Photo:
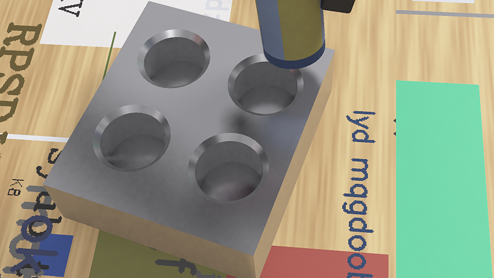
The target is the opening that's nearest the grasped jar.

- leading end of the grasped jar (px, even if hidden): [294, 51]
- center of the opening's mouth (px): [265, 83]
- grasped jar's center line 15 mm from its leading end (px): [290, 17]
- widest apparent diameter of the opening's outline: 64 px
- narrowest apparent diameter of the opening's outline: 52 px
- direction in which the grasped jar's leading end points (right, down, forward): [0.14, 0.63, 0.77]

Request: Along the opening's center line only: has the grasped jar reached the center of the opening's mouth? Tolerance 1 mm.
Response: no
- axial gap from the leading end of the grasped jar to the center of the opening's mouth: 10.9 mm
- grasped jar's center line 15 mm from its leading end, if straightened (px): [295, 22]
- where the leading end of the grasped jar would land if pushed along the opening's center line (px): [294, 70]

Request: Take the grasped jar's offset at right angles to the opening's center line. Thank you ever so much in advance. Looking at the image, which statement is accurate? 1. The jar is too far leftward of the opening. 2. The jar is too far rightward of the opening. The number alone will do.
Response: 2

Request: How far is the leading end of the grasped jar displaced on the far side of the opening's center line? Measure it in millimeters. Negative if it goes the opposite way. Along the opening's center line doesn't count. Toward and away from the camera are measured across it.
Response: +5.4

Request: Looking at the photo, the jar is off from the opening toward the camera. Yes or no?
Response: No

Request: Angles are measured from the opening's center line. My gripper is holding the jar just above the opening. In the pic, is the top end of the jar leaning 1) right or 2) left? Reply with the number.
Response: 2

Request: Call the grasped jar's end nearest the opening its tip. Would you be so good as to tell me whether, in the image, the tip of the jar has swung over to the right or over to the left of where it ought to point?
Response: It has swung 5° over to the right.

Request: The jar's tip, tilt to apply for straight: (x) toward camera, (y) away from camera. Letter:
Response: y
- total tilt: 10 degrees
